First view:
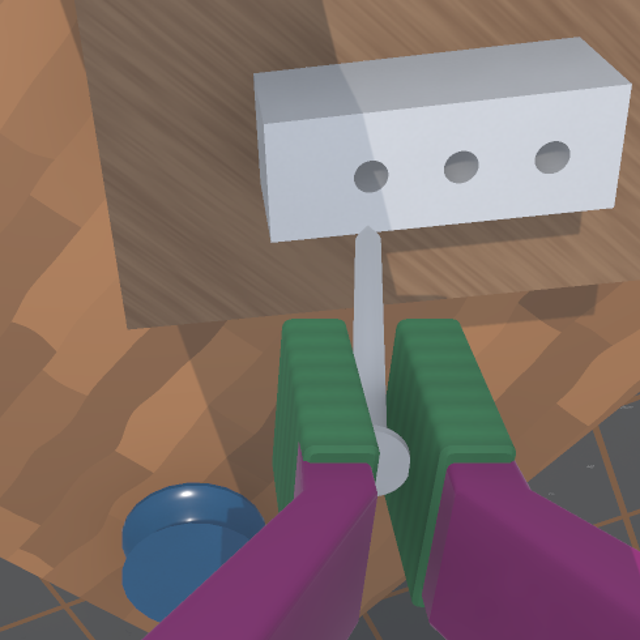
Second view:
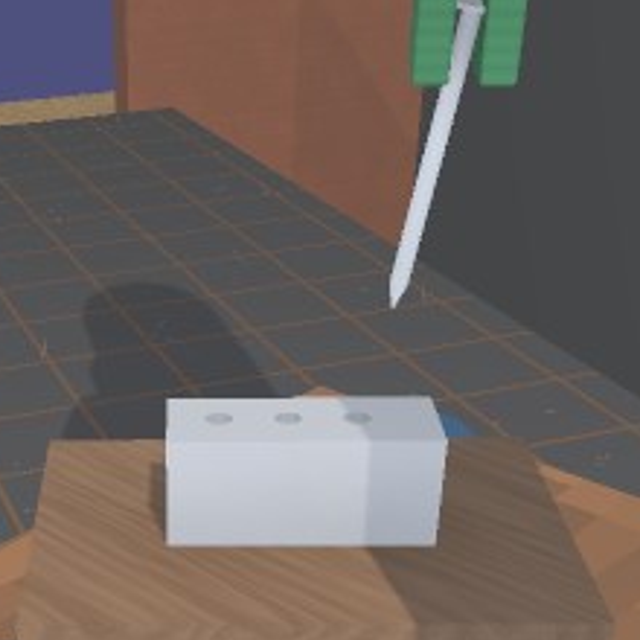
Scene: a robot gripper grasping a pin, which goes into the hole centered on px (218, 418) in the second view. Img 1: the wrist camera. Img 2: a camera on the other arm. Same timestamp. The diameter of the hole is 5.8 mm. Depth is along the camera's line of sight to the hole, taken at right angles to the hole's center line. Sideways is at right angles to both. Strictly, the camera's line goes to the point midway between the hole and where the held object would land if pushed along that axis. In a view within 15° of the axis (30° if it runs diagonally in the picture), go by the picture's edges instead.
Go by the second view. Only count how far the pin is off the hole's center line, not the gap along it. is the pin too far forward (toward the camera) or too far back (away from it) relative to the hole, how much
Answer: too far forward, 0.8 mm
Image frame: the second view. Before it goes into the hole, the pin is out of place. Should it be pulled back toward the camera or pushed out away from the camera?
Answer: Pushed out
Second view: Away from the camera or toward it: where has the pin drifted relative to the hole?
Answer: Toward it
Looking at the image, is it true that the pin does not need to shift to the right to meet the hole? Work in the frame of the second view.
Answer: Yes
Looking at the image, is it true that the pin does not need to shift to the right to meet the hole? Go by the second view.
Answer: Yes
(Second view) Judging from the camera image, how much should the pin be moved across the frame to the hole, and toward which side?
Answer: 35.0 mm toward the left
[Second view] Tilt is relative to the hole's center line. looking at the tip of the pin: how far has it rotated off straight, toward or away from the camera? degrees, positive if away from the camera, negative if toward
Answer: +3°
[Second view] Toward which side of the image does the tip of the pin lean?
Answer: Left
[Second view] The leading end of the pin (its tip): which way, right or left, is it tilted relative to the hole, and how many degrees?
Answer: Left, 9°
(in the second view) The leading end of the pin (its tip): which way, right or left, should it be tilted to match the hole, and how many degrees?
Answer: Right, 9°
